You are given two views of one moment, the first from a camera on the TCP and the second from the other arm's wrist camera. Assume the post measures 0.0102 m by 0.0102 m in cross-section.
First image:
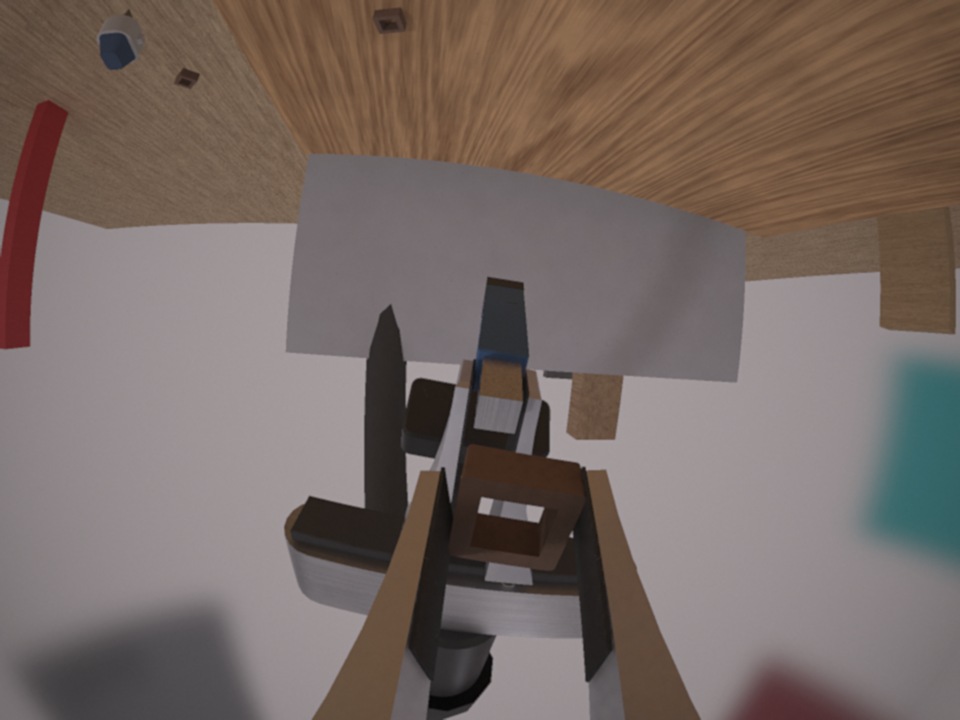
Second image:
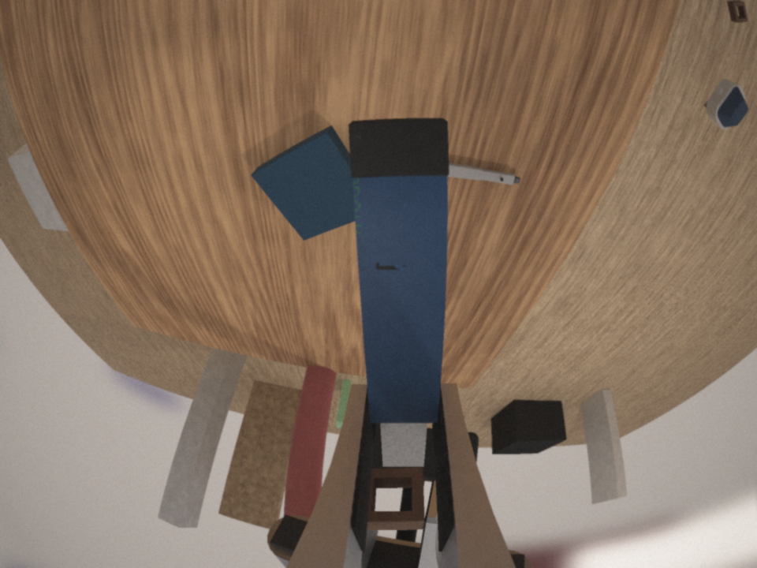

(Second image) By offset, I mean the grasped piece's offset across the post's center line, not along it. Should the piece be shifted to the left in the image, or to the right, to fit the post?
It should be shifted to the right.
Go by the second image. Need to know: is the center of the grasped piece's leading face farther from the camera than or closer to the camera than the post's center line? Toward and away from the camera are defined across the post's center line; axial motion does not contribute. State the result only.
farther
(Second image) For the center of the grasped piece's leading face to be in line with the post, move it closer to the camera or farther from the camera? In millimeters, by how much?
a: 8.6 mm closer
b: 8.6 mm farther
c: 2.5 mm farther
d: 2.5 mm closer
d
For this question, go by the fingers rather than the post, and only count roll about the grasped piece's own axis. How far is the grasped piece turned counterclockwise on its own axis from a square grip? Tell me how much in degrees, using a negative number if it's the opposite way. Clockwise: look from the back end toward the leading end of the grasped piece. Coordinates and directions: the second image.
-12
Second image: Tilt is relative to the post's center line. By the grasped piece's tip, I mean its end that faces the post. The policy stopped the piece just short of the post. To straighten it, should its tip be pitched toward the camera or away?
Its tip should be pitched away from the camera.
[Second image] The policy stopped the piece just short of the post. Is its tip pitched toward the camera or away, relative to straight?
Its tip is pitched toward the camera.
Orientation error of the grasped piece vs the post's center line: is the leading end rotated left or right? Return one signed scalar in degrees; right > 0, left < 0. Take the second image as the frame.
-3
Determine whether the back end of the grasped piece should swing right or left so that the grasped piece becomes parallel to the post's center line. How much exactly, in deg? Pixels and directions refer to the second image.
3 deg left
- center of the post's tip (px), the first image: (497, 415)
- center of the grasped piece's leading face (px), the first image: (513, 494)
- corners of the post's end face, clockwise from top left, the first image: (479, 395), (522, 401), (514, 433), (473, 427)
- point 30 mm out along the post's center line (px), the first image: (492, 516)
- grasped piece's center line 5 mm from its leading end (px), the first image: (513, 513)
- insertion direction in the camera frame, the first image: [0.06, -0.52, 0.85]
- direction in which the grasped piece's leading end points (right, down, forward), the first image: [0.10, -0.40, 0.91]
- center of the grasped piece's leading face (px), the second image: (392, 493)
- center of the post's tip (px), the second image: (403, 451)
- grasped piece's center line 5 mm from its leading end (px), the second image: (393, 499)
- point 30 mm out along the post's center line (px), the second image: (402, 505)
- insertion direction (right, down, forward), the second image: [-0.04, -0.93, -0.36]
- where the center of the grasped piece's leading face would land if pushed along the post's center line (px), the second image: (390, 444)
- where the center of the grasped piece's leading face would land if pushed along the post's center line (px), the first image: (513, 409)
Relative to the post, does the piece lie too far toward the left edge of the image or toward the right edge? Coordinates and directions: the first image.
It lies too far toward the right edge.
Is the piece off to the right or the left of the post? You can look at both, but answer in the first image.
It's off to the right.
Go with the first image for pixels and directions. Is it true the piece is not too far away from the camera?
Yes
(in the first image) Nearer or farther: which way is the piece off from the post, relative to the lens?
Nearer
